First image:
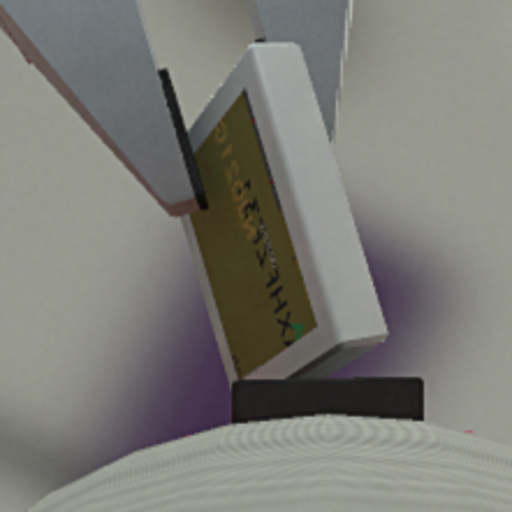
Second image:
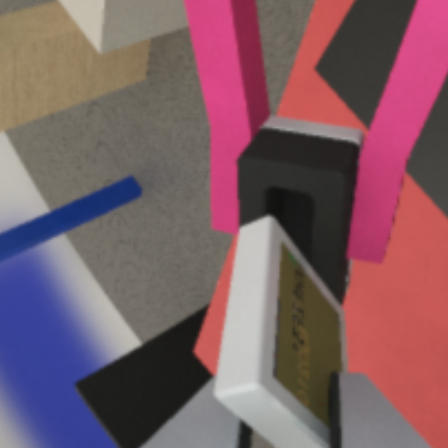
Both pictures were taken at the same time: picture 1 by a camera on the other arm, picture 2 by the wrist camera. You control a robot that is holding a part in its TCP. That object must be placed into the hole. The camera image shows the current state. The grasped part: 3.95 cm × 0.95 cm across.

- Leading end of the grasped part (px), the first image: (308, 380)
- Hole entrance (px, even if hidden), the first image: (327, 402)
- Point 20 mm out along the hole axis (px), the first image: (325, 282)
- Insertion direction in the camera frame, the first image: [0.01, 1.00, -0.04]
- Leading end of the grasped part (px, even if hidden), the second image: (295, 272)
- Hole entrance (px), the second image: (287, 256)
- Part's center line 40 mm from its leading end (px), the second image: (291, 403)
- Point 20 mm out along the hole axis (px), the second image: (261, 308)
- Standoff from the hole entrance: 3.9 mm
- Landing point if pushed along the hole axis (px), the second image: (299, 262)
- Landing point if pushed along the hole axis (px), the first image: (308, 403)

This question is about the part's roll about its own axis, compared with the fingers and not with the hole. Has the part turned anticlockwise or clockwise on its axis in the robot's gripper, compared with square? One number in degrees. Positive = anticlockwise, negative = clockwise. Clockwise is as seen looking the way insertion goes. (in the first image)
30

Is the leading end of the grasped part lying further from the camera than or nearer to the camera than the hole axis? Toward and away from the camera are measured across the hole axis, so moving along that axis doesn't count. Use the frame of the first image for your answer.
Further

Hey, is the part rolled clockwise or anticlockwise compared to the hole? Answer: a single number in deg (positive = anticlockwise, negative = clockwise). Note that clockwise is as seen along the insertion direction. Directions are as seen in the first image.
30

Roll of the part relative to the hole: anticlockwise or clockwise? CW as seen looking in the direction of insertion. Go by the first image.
Anticlockwise

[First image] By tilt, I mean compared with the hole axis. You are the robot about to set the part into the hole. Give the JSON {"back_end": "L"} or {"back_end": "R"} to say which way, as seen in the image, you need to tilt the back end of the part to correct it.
{"back_end": "R"}

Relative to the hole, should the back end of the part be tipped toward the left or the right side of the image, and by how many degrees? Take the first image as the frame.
Toward the right side, 16 degrees

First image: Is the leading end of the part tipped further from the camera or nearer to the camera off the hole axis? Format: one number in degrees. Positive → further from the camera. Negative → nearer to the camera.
-1

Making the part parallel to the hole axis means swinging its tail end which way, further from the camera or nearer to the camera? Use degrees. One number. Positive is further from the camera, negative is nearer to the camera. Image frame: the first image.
-1

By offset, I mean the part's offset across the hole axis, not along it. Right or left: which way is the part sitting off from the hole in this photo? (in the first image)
left

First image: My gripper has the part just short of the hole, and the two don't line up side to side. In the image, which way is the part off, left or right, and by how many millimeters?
Left, 3.2 mm
